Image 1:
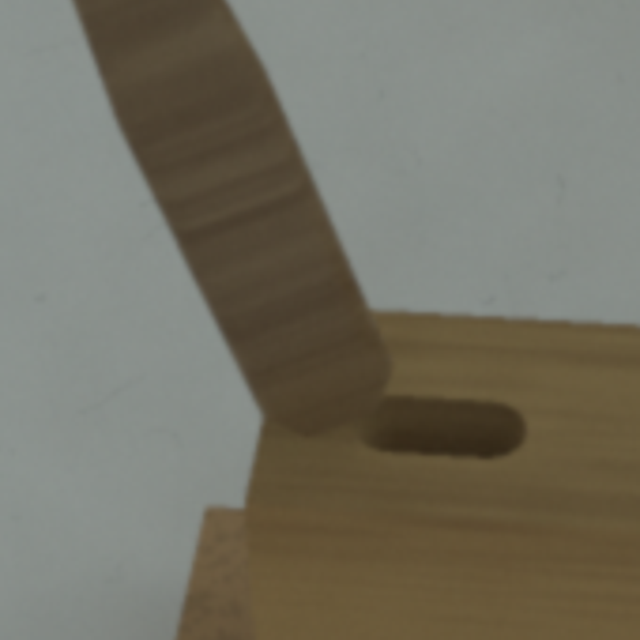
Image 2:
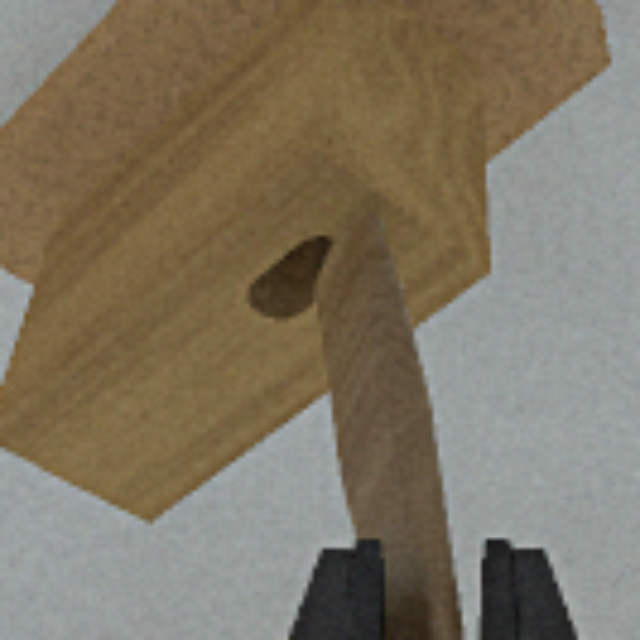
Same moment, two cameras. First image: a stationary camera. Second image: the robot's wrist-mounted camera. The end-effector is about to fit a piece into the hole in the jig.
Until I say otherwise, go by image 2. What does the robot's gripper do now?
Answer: Swing the piece's tail end 7° to the left and 15° away from the viewer, pivoting on its leading end. Twist it 17° clockwise, as seen from its tail end. Shift the piece 5.0 mm to the left and 8.0 mm away from the viewer. Then slide it straight in.
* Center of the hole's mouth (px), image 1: (440, 426)
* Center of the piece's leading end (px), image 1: (339, 415)
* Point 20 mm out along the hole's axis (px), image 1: (439, 262)
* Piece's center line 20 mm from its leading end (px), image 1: (268, 263)
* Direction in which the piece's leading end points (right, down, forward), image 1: [0.31, 0.68, 0.66]
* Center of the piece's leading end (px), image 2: (346, 241)
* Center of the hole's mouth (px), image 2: (300, 279)
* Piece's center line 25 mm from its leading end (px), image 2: (369, 357)
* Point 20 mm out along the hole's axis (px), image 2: (287, 404)
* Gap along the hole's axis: 1.3 mm
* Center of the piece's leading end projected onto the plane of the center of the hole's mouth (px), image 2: (347, 234)
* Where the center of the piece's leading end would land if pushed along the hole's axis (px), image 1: (339, 425)
